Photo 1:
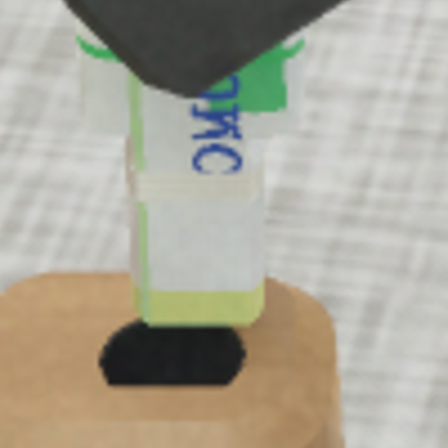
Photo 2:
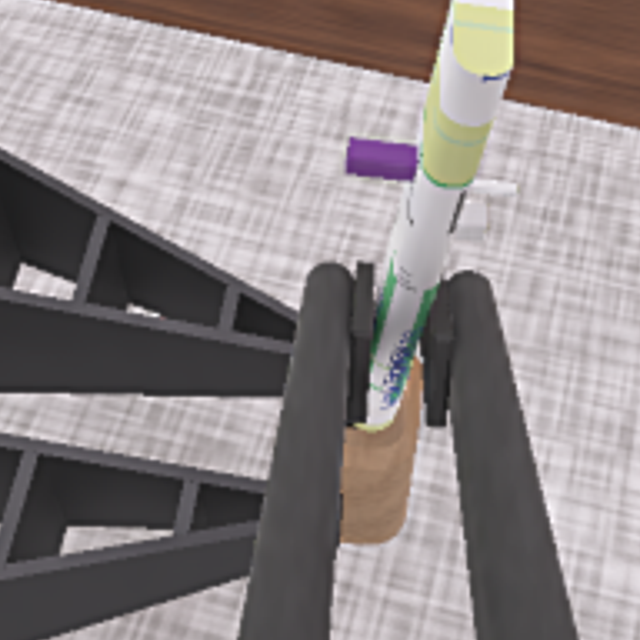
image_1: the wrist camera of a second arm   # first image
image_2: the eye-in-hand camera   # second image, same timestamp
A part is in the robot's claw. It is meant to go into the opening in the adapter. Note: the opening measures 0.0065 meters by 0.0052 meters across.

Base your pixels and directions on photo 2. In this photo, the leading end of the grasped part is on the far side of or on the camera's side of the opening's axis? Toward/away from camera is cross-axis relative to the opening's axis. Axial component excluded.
Camera's side
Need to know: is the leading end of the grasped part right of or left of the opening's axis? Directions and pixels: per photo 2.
Right
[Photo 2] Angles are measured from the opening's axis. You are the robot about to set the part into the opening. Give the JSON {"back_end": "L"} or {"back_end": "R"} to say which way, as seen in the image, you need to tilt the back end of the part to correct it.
{"back_end": "L"}
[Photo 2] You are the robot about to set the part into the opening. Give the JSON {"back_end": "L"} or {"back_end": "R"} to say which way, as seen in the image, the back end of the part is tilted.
{"back_end": "R"}
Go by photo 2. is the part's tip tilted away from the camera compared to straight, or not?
yes
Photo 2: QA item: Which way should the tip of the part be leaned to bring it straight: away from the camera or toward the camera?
The tip should be leaned 4° toward the camera.
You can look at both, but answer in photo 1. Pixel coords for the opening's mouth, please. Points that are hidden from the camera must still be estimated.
(172, 357)
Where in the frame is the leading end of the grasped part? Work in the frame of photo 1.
(198, 303)
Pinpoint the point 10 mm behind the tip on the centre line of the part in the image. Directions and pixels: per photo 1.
(193, 117)
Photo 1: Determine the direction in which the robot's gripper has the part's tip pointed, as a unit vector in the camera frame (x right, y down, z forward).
[-0.06, 0.76, 0.65]
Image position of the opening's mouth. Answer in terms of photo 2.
(352, 403)
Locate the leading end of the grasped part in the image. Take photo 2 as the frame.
(369, 408)
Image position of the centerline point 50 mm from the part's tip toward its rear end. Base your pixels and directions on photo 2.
(448, 142)
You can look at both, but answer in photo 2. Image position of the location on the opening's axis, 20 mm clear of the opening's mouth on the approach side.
(357, 307)
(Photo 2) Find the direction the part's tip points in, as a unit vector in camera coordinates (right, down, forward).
[-0.14, 0.54, 0.83]
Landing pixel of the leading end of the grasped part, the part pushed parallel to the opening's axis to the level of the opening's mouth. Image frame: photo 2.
(369, 414)
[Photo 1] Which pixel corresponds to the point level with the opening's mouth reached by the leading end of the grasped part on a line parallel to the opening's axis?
(201, 327)
